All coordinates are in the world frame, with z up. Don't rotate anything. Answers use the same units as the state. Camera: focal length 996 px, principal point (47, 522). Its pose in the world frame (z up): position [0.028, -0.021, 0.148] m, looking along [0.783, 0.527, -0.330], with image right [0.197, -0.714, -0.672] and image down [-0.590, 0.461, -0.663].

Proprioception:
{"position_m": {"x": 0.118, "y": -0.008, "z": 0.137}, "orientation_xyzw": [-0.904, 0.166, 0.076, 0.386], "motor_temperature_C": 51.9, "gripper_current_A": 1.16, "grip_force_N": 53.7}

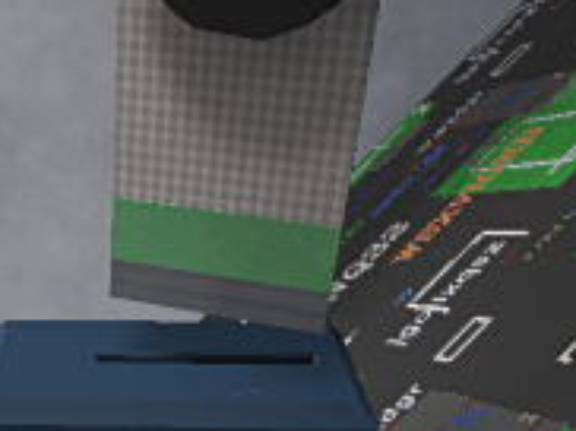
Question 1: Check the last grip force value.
53.7 N
